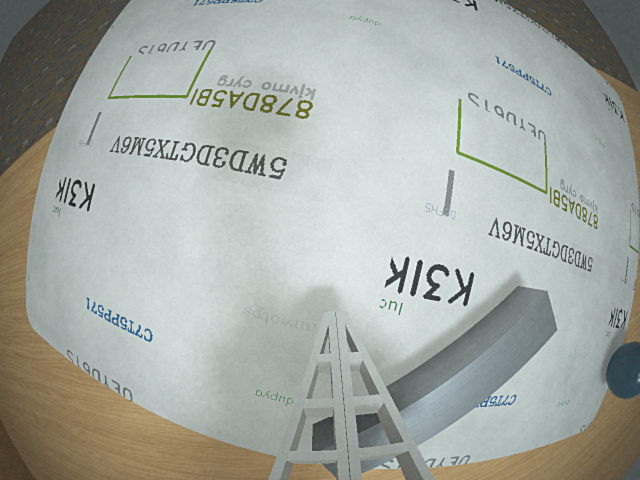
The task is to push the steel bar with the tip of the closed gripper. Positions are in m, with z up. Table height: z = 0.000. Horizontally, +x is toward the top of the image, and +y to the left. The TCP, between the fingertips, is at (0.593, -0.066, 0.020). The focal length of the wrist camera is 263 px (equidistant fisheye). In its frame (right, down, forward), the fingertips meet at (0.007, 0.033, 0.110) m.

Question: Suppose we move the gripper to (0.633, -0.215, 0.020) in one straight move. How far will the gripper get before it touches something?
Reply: All the way
